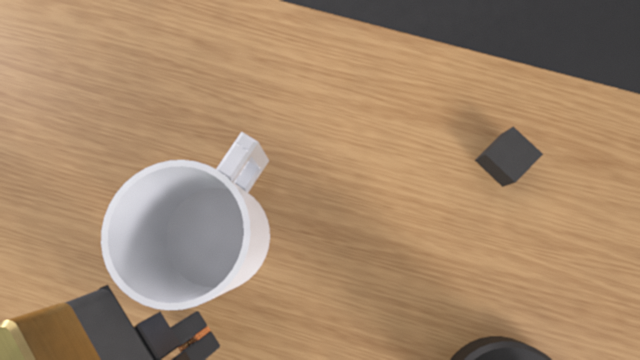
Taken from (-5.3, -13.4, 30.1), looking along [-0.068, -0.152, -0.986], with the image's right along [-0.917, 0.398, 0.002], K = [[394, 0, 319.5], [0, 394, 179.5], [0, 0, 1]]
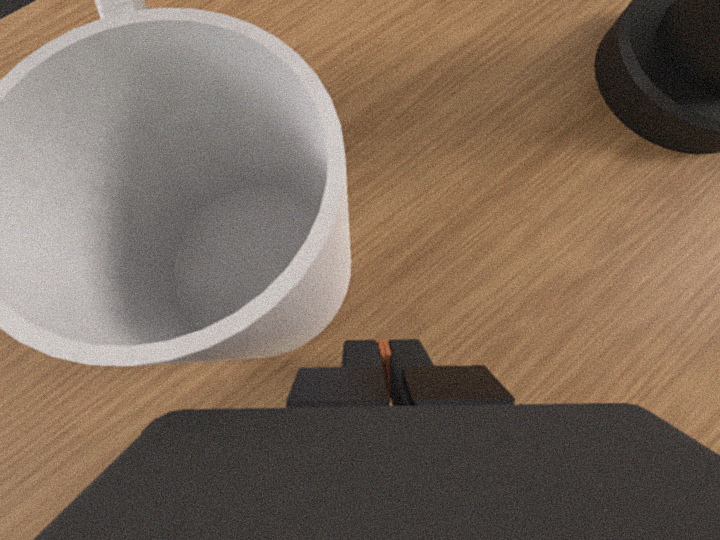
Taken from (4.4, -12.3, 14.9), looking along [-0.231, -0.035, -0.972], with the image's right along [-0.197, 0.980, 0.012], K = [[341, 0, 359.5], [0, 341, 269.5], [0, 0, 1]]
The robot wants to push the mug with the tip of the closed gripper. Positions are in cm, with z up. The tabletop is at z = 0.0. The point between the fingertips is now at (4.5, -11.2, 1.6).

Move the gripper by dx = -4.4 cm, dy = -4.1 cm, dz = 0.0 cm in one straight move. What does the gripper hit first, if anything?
The mug

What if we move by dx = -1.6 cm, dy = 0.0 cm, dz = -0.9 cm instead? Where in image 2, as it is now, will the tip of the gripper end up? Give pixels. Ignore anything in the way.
(387, 322)

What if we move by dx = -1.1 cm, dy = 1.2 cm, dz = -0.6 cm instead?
(416, 339)

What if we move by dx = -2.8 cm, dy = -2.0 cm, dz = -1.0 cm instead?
(347, 286)
